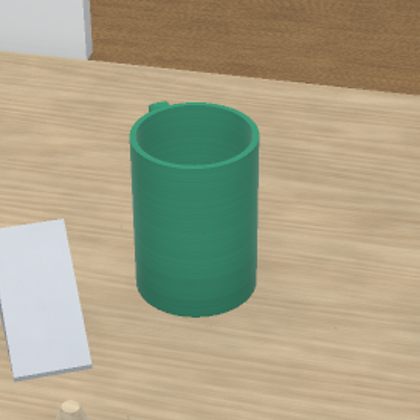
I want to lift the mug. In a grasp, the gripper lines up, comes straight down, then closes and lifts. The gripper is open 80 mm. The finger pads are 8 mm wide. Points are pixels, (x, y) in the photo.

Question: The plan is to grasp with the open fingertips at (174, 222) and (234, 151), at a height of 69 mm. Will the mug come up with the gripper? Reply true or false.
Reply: true
